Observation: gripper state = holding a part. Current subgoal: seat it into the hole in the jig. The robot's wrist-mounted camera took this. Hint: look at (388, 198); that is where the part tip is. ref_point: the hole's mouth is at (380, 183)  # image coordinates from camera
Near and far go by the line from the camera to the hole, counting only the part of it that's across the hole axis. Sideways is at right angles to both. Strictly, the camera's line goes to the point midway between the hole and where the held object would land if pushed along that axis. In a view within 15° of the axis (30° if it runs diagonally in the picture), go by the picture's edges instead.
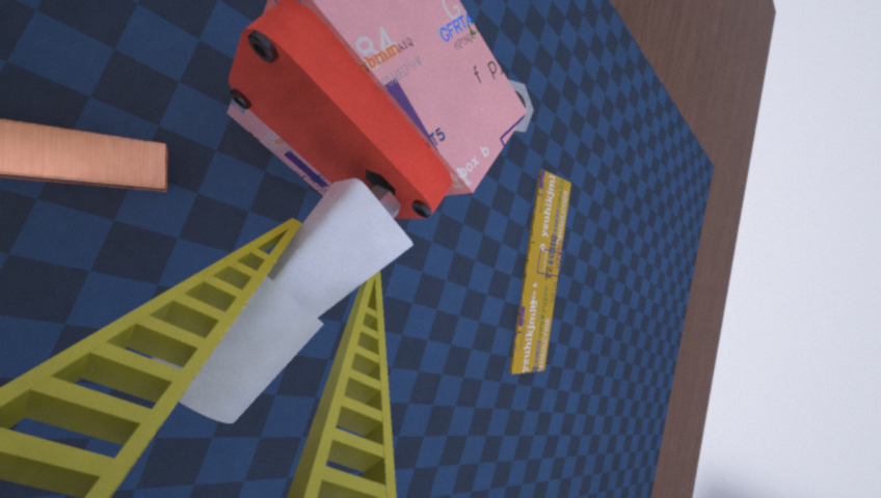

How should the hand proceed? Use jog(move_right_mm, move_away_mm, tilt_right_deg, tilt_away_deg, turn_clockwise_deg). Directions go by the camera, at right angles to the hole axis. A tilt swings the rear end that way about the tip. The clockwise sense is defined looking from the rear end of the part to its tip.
jog(-4.9, -1.7, 7, 2, -1)

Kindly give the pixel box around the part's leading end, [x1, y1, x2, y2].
[375, 185, 400, 211]

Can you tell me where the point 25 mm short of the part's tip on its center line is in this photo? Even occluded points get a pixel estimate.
(333, 252)

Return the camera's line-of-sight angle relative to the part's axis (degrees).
68

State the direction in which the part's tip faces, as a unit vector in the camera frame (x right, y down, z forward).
[0.59, -0.71, 0.39]

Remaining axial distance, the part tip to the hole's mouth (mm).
2 mm

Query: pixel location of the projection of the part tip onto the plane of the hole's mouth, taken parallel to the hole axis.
(391, 194)

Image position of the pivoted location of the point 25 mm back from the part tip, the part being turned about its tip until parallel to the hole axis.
(341, 259)

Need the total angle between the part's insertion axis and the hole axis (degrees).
7
